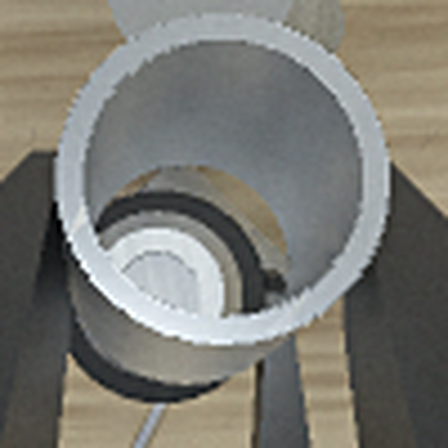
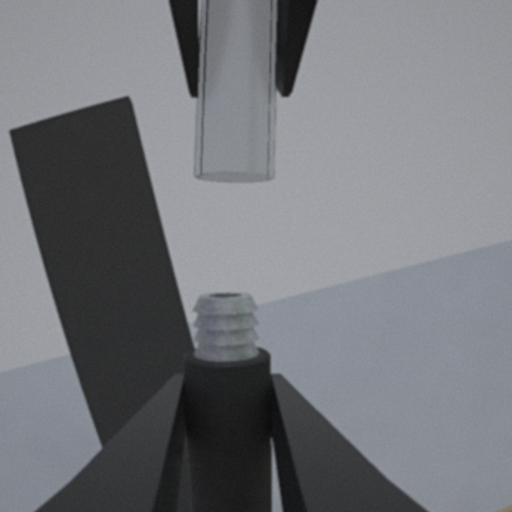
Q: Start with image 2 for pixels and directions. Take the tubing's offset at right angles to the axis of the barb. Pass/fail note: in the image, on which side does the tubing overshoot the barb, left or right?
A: Right

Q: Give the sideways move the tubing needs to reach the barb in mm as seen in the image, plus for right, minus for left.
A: -2.8 mm

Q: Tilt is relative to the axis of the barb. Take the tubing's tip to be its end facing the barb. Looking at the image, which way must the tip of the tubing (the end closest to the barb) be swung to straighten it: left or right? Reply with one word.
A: right

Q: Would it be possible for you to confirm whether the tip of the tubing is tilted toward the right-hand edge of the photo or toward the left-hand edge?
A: It is tilted toward the left-hand edge.

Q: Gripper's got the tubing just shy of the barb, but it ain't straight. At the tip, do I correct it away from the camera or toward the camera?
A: Away

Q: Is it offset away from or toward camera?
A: Away
